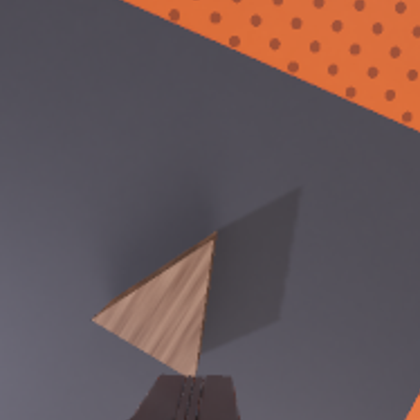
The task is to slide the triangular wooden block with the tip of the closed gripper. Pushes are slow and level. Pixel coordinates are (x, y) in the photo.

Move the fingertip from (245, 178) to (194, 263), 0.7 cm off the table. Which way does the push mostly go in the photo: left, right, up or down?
down

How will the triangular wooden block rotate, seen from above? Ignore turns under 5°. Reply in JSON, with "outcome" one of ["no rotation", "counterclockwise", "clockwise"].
{"outcome": "no rotation"}
